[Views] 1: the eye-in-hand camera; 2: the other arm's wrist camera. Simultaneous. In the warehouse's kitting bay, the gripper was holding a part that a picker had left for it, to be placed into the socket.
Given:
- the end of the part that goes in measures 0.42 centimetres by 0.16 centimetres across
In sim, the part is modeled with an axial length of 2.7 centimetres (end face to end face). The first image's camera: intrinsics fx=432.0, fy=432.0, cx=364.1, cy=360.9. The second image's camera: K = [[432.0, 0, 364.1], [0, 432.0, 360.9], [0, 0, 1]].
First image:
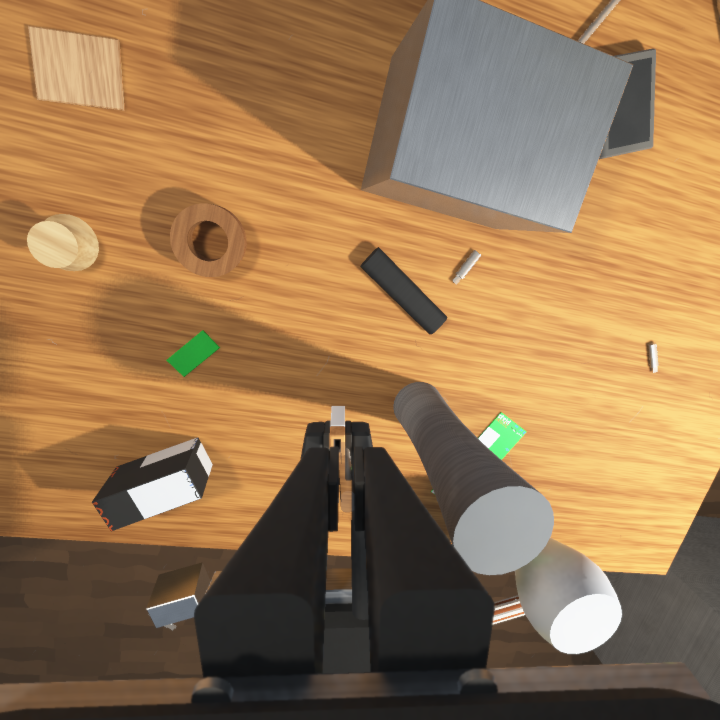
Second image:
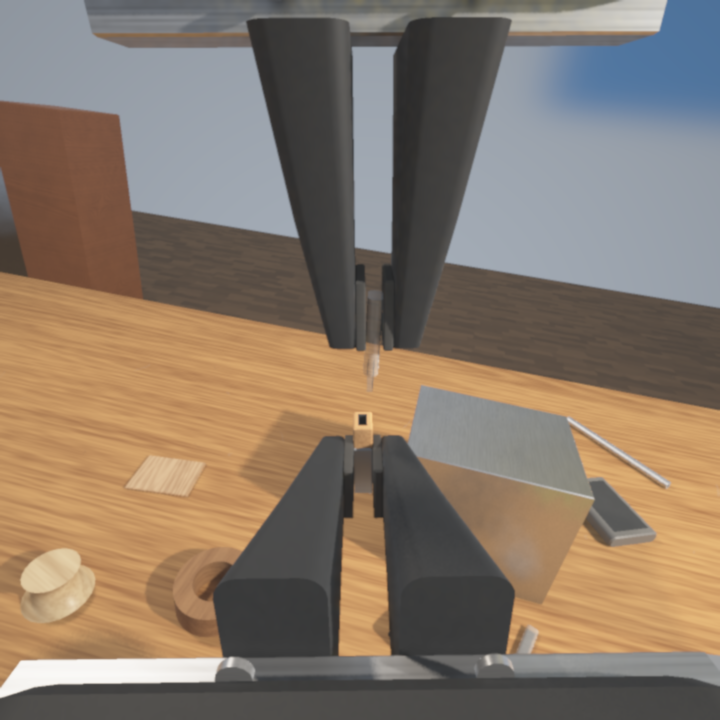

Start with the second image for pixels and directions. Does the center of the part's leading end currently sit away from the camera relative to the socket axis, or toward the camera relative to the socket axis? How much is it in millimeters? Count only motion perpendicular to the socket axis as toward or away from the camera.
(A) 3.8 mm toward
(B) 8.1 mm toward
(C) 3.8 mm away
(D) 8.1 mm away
C
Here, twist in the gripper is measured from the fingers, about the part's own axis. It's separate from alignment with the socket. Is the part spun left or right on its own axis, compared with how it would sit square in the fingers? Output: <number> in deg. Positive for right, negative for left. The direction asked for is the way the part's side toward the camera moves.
0
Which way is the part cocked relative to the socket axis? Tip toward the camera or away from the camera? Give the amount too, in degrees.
1 degree away
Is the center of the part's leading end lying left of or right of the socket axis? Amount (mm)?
1.8 mm right
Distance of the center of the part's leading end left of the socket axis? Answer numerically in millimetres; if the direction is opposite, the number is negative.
-1.8
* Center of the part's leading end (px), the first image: (342, 447)
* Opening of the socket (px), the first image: (337, 445)
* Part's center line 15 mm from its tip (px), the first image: (345, 475)
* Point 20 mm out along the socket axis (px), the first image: (336, 480)
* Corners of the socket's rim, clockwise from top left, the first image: (334, 439), (340, 439), (340, 451), (334, 451)
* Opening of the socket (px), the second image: (362, 419)
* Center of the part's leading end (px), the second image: (369, 387)
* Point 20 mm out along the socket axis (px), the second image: (362, 354)
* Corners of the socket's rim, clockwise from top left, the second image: (359, 414), (366, 414), (366, 424), (358, 424)
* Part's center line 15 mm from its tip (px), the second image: (372, 338)
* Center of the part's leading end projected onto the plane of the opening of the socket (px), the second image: (369, 411)
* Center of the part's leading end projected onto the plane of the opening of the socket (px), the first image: (342, 435)
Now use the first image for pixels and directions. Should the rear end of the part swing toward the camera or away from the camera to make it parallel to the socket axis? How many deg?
1 degree toward
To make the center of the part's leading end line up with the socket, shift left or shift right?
Left
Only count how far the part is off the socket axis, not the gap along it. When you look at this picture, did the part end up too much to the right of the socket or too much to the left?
right
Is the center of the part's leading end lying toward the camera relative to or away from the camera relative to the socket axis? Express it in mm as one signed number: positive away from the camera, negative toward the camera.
-3.9
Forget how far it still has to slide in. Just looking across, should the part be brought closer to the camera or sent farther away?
farther away
